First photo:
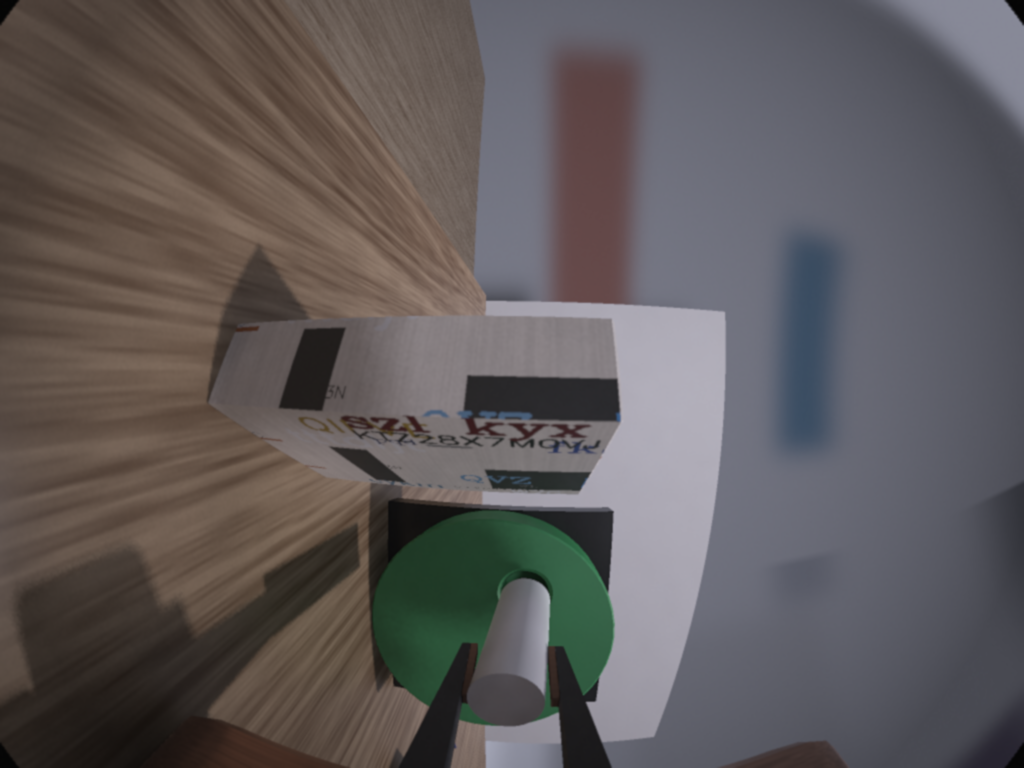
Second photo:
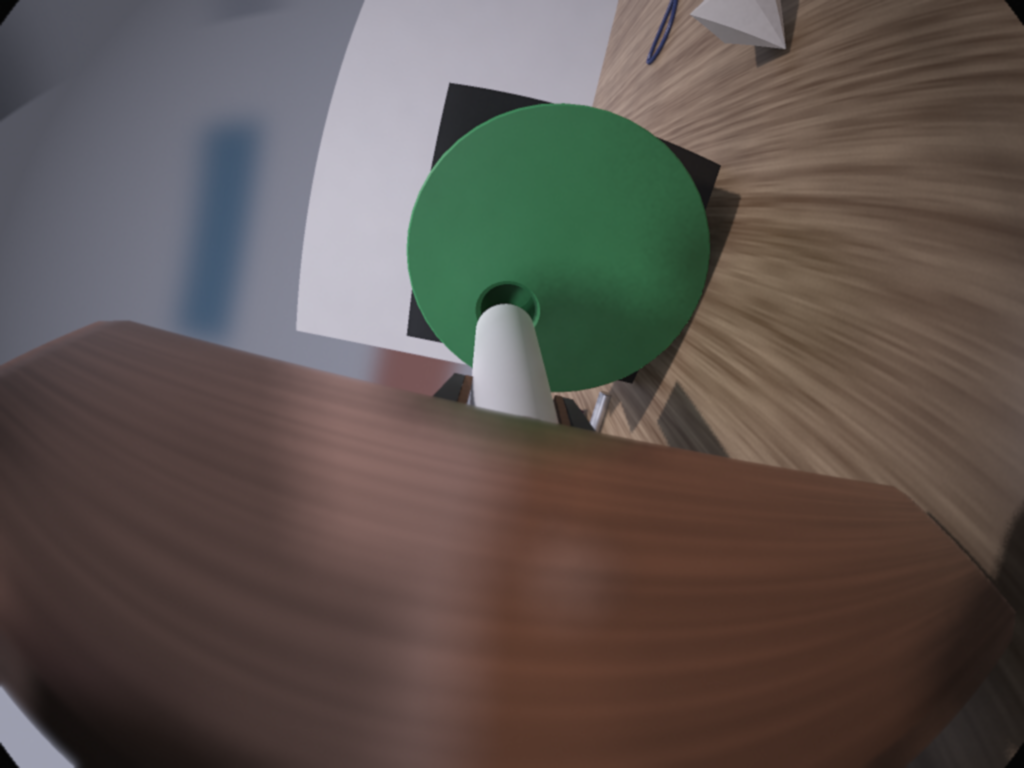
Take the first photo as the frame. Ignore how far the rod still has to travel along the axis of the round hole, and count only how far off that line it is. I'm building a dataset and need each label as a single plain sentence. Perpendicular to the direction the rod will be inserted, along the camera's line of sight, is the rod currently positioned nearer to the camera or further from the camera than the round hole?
It is positioned nearer to the camera.
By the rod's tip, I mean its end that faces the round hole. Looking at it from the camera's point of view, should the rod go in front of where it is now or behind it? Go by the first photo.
behind
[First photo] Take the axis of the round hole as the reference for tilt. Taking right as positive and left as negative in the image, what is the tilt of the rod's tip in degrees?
3°
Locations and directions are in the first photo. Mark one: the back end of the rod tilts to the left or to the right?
left
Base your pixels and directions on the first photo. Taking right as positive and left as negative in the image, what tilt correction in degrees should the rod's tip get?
-3°
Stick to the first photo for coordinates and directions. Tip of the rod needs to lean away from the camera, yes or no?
Yes
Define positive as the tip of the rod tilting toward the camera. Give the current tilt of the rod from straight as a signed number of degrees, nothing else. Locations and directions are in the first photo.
5
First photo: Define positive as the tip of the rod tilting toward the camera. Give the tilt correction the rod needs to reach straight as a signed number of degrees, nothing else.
-5
